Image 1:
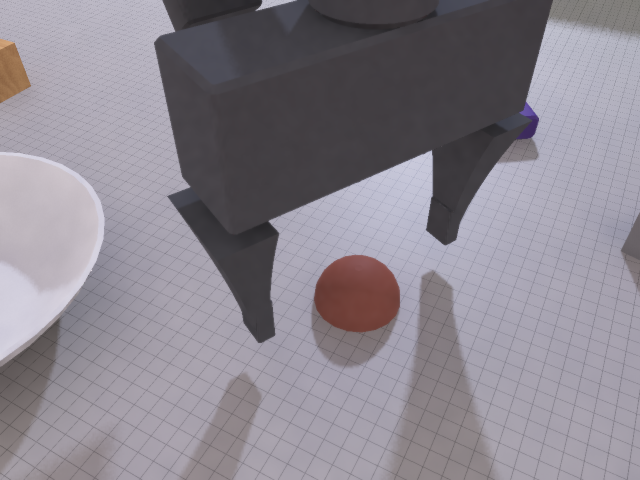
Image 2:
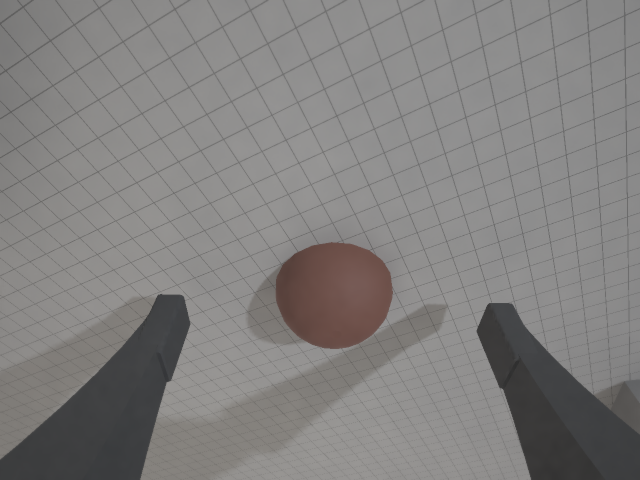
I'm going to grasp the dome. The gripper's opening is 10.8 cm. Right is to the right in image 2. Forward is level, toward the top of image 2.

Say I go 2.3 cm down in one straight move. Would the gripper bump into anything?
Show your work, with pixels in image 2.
Path of the gripper's tip: [335, 313] to [333, 272]
Height above the table: 1.4 cm to -0.9 cm
After 1.4 cm, a finger hits the table at [496, 278].
Answer: Yes
